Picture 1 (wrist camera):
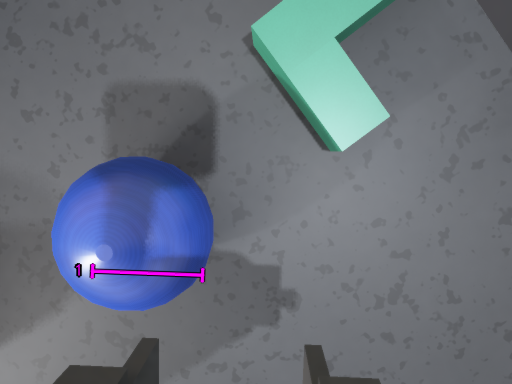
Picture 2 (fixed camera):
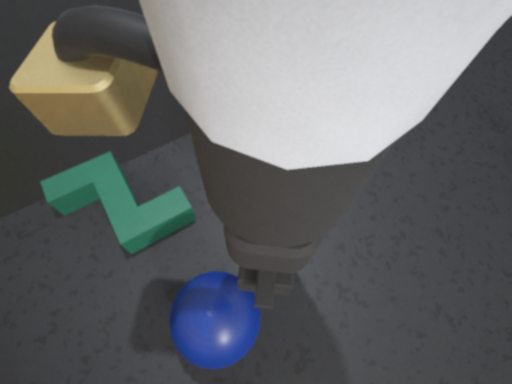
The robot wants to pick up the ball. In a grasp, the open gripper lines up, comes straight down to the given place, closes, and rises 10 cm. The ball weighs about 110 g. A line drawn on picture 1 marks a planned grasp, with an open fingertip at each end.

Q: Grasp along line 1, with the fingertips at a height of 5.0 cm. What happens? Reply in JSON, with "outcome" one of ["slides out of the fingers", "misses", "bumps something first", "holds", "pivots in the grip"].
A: {"outcome": "bumps something first"}
